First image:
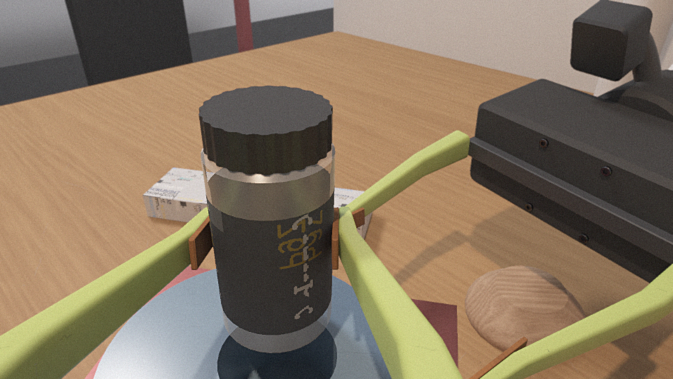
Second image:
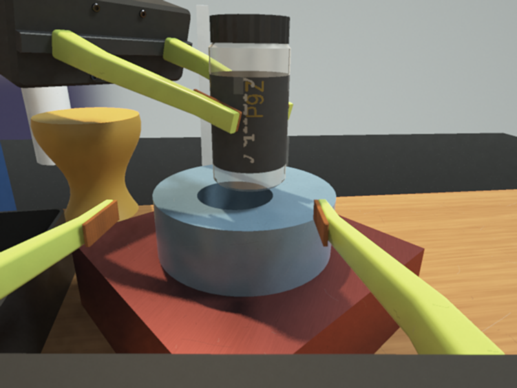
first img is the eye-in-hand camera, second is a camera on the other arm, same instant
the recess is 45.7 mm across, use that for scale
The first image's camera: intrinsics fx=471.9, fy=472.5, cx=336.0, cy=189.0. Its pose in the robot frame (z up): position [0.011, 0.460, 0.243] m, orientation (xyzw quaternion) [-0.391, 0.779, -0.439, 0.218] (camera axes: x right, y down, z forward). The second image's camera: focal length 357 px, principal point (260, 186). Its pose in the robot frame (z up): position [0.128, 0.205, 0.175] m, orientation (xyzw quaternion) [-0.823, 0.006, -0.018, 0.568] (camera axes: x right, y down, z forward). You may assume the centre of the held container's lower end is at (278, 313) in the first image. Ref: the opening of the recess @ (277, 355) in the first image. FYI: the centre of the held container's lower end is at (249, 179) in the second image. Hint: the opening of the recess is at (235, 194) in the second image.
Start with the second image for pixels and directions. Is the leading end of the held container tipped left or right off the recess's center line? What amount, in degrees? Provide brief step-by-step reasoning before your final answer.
Leading end at (249, 179)
50 mm back along its center line: (249, 89)
If it were straight, that would be at (250, 89)
The difference has a component of 0.9 px left
At about 1.9 px/mm, that's 0.9 / 1.9 = 0.5 mm
Its top leans asin(0.5 / 50) = 1° that way, so its leading end points right
Answer: Right, 1 degree

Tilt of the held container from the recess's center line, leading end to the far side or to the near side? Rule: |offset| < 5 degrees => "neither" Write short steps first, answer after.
If it were straight, the held container would be seen about 70° from end-on
It's seen about 69° from end-on
Its top leans 70 - 69 = 1° to the near side, so its leading end points to the far side
Answer: neither

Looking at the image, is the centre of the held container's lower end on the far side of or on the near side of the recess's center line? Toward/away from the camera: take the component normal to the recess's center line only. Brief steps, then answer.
The second image: leading end at (249, 179), recess at (235, 194)
The first image: leading end at (278, 313), recess at (277, 355)
Let g be the gap along the axis, d the offset away from the second image's camera, and s the offset to the right in the second image
s ≈ 8.3 mm
In the second image it looks 8.7 mm out along the axis: 0.93 g + 0.38 d - 0.01 s = 8.7
In the first image it looks 1.5 mm across the axis (right is positive): -0.89 d - 0.46 s = 1.5
Solving: g = 11.9 mm, d = -6.0 mm
Answer: Near side

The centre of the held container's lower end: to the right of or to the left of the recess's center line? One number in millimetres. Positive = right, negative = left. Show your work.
Leading end at (249, 179), recess at (235, 194)
Gap along the axis ≈ 11.9 mm
Pushed straight in, it lands at (249, 198)
Its miss has a component of 13.9 px right
Scale that way ≈ 1.68 px/mm
Offset = 13.9 / 1.68 = 8.3 mm
Answer: 8.3
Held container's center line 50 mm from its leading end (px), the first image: (272, 205)
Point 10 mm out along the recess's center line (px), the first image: (276, 337)
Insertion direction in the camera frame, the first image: [0.00, 0.85, 0.52]
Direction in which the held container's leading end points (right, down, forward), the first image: [-0.02, 0.86, 0.52]
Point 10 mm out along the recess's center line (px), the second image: (235, 178)
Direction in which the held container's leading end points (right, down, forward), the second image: [-0.01, 0.93, 0.37]
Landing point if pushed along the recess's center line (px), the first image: (279, 334)
